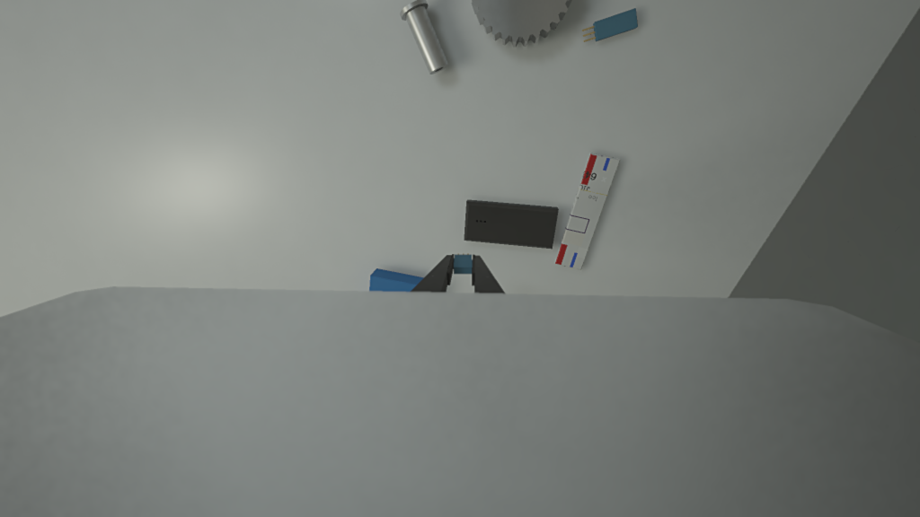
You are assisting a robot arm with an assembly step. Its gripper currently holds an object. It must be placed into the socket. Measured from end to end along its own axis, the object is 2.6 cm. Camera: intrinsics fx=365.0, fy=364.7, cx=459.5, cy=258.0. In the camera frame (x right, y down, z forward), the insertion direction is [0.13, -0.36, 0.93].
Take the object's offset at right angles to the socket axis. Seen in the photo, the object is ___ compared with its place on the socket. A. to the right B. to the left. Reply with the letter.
B

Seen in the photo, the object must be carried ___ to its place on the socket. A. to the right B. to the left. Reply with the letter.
A

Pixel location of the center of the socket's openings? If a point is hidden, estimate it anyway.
[480, 221]

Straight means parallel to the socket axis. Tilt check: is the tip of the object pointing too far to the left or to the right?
left

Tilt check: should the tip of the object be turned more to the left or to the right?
right

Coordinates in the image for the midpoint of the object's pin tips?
[463, 254]

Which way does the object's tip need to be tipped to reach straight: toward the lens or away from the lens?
Toward the lens, by 5°.

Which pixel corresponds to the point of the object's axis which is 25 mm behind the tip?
[462, 269]

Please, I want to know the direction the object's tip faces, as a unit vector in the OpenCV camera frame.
[0.01, -0.30, 0.95]

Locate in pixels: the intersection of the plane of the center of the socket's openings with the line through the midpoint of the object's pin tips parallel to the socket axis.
[471, 231]

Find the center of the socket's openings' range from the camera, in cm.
22.9 cm

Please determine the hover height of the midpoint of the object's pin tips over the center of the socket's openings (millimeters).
41 mm

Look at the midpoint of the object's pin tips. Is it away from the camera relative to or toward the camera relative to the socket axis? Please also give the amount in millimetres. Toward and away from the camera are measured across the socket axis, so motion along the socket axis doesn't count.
away, 8 mm

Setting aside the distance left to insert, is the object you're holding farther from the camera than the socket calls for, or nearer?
Farther
